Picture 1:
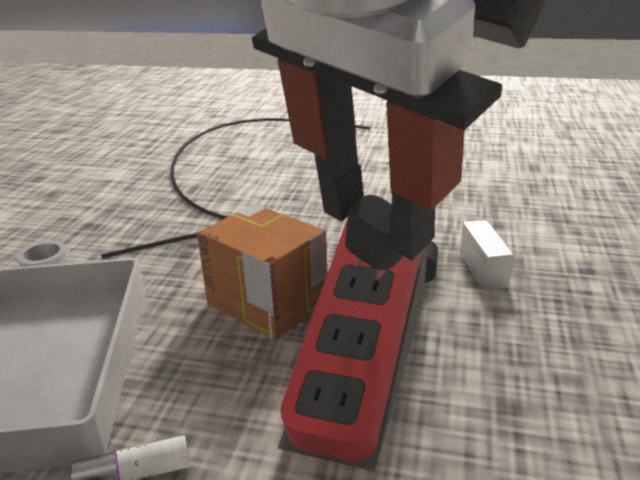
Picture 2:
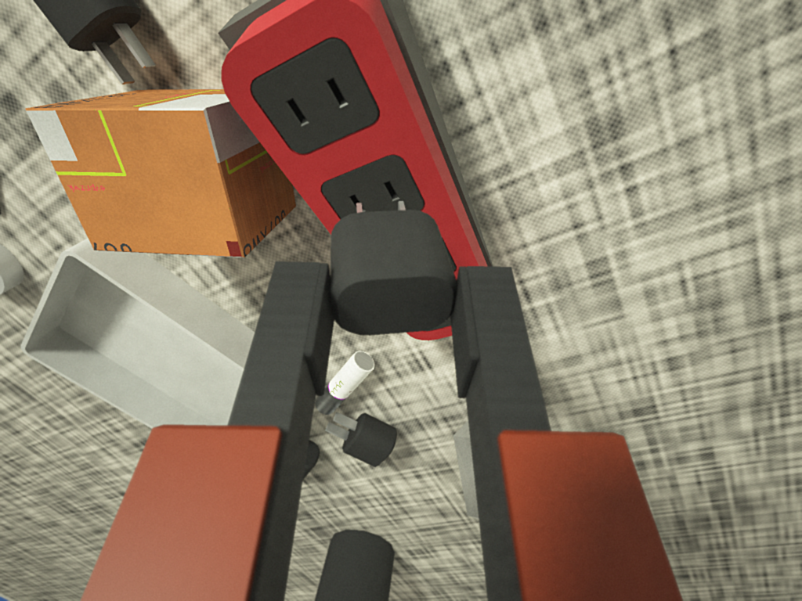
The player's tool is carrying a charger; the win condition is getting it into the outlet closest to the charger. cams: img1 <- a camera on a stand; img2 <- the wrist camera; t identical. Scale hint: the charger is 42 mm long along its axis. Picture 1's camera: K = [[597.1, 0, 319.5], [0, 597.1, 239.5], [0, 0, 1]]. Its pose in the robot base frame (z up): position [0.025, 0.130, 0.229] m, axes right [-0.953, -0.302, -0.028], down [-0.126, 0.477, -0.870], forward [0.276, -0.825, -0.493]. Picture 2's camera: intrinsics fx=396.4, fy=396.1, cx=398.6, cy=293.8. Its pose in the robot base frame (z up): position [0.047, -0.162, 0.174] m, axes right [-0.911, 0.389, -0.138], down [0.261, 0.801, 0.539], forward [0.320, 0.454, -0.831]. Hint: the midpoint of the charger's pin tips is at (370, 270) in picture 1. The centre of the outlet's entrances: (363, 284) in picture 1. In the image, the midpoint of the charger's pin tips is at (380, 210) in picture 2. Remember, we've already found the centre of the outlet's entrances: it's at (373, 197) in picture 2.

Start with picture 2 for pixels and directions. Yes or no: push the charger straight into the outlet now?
No. Tilt the charger's back end 7° left and 7° to the far side, pivoting on its leading end. Roll it 26° counterclockwise, as seen from its back end. Move the charger 2.3 mm left and 3.3 mm to the far side. Then slide it straight in.
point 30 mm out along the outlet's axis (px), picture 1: (359, 246)
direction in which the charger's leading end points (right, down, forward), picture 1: [-0.05, 0.68, 0.74]
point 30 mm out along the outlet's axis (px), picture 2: (368, 262)
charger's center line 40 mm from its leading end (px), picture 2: (394, 301)
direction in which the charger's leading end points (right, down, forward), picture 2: [-0.12, -0.69, 0.72]
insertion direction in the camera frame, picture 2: [0.01, -0.76, 0.64]
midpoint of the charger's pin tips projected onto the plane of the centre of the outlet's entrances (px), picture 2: (381, 190)
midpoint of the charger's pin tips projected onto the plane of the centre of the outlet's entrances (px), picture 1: (371, 282)
